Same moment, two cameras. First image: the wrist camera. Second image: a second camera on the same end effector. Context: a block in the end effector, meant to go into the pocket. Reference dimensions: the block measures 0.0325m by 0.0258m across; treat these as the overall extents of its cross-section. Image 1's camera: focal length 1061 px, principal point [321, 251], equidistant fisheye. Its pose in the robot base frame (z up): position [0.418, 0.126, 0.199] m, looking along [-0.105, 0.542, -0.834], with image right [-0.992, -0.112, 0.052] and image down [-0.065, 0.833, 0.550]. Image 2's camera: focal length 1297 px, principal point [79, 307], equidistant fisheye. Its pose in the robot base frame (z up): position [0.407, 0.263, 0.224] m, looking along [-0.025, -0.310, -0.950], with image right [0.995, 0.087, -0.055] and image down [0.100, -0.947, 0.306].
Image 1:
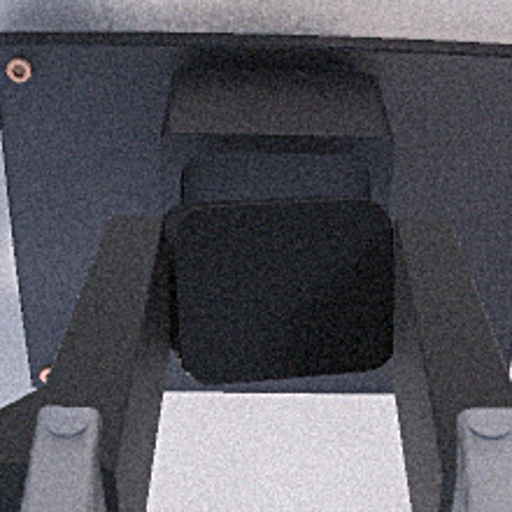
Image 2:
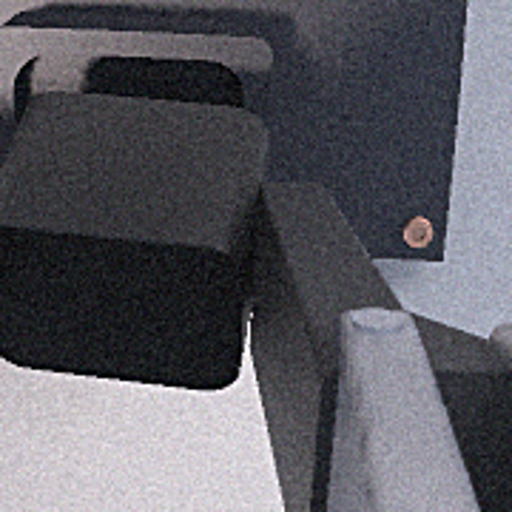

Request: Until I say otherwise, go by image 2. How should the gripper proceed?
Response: Tilt the block's rear end 10° right and 29° toward the top of the picture, pivoting on its leading end. Shift the block 3.2 mm left. Then guide it straight in.

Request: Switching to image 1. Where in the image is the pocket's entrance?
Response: [274, 220]

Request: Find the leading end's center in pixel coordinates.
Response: [257, 275]

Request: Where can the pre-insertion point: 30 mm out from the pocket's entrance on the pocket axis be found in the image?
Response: [277, 319]

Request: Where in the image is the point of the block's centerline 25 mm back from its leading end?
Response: [286, 290]

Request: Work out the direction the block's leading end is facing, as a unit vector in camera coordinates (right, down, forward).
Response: [-0.23, -0.06, 0.97]

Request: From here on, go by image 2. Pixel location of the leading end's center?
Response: [148, 172]

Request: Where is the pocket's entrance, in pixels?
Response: [126, 148]

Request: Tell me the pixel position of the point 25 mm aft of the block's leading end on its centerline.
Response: [110, 307]

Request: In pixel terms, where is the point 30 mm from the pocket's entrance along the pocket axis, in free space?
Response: [121, 193]

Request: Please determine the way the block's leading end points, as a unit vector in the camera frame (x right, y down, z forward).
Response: [0.22, -0.72, 0.66]

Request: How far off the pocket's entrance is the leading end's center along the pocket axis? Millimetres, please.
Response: 17.6 mm

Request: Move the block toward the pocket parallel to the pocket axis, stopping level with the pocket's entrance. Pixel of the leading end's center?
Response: [148, 148]

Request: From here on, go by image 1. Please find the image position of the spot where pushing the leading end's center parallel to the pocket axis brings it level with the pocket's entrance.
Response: [256, 220]

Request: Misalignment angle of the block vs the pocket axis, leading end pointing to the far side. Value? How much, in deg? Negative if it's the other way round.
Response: +30

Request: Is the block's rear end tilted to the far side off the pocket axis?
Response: No

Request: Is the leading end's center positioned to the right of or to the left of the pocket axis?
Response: Left

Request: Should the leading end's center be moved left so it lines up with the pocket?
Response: No
